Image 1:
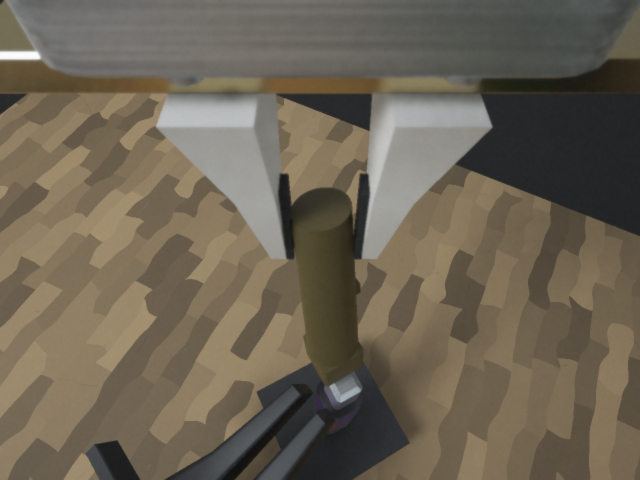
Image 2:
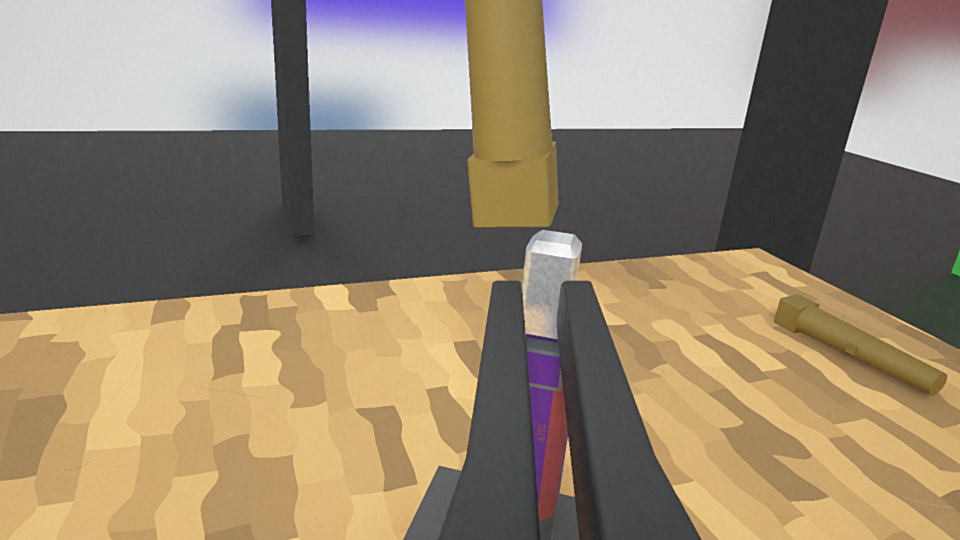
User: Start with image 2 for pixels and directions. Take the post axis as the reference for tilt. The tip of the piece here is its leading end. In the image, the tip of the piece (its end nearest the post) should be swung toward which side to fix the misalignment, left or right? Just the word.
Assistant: left
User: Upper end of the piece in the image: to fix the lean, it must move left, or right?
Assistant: right
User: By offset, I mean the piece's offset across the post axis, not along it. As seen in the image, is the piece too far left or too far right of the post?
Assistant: Too far left
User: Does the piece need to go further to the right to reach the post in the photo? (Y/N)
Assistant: Y
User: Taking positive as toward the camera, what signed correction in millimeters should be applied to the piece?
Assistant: +1.4 mm
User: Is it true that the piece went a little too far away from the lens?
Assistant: Yes
